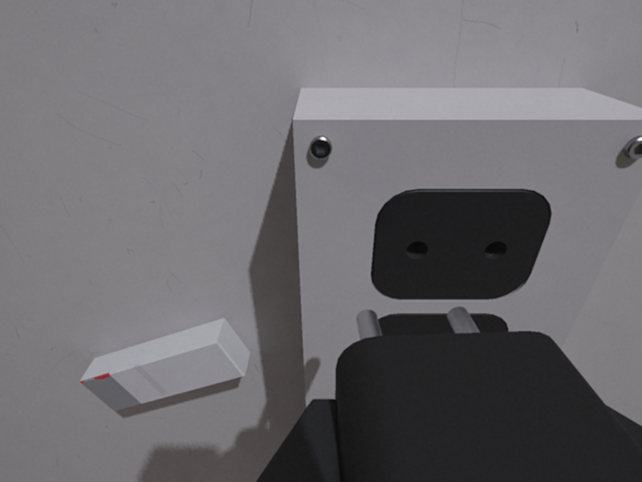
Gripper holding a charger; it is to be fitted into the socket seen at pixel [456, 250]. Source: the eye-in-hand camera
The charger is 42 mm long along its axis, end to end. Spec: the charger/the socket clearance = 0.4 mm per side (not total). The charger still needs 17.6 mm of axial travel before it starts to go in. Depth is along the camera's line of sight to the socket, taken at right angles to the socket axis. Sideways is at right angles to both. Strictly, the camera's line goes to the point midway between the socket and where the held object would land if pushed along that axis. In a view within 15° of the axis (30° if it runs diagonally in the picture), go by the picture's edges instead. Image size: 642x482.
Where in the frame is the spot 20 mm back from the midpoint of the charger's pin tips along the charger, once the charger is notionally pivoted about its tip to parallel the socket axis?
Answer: (435, 401)
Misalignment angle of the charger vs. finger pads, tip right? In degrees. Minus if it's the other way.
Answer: -3
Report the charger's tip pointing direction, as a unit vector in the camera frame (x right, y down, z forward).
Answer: [-0.05, -0.49, 0.87]
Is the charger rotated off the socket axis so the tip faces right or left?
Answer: Left
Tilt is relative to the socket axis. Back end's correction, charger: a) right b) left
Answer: b
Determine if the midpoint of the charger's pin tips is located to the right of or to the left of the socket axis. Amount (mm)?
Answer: 14.2 mm left
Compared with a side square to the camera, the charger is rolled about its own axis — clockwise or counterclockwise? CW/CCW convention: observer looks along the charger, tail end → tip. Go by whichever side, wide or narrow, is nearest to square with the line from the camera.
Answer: Clockwise
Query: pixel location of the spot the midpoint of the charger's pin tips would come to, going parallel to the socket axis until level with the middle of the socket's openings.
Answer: (397, 264)
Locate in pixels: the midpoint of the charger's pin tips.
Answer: (411, 314)
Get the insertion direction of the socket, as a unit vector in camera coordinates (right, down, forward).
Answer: [0.00, -0.54, 0.84]
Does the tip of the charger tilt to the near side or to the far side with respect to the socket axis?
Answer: Far side
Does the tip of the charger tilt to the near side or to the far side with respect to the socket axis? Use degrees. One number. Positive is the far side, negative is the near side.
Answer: 2
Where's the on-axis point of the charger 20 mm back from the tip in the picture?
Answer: (442, 396)
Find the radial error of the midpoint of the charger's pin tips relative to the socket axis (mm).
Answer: 14.4
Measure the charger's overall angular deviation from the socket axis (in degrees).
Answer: 4
